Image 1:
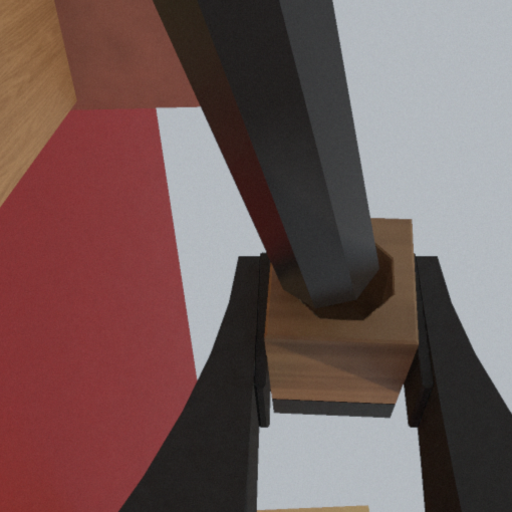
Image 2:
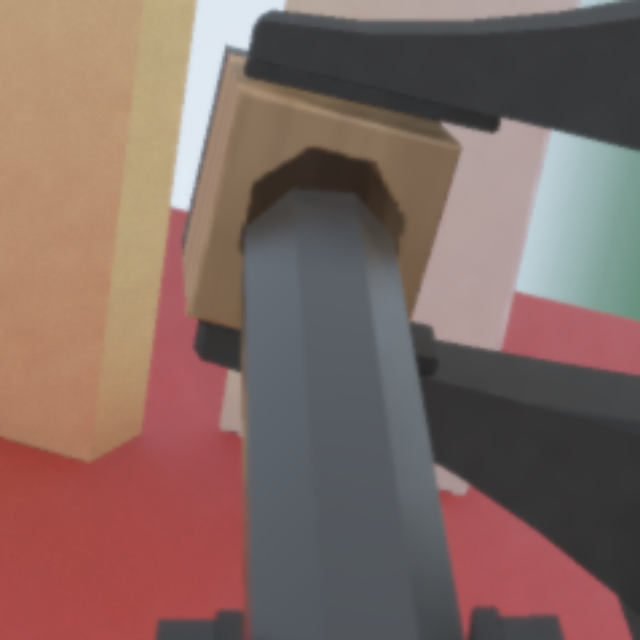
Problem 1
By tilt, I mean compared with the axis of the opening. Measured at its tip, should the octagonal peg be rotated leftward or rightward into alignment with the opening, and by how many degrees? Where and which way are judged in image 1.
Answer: Leftward, 11°
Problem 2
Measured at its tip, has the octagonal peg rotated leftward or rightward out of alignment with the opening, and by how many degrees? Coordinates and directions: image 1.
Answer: Rightward, 11°
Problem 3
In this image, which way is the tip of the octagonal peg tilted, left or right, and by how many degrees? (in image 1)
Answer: Right, 11 degrees
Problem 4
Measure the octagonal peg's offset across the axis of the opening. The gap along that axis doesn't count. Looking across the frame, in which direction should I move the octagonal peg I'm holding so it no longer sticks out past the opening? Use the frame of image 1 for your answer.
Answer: To the right.
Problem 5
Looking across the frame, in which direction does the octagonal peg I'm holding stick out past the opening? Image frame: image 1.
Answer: To the left.
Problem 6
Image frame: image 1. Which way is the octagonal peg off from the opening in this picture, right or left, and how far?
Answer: Left, 2.1 mm
